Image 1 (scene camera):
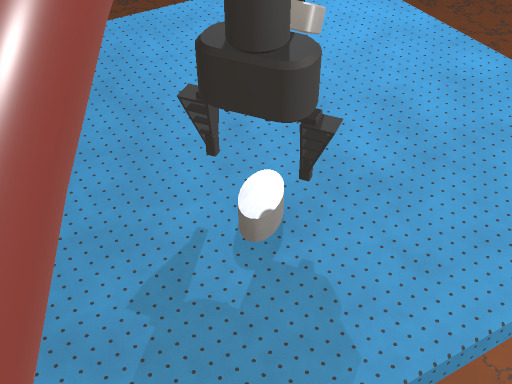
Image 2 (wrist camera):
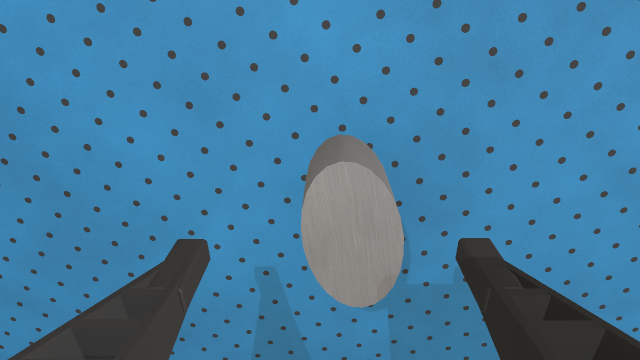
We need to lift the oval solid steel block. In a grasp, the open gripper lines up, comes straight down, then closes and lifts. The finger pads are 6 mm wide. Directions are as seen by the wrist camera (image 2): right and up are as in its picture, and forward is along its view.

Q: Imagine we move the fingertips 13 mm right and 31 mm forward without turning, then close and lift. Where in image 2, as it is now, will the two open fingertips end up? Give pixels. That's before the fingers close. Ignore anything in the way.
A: (265, 234) and (459, 233)

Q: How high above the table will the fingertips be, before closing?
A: 18 mm

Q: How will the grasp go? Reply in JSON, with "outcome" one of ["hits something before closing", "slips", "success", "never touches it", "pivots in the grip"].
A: {"outcome": "success"}
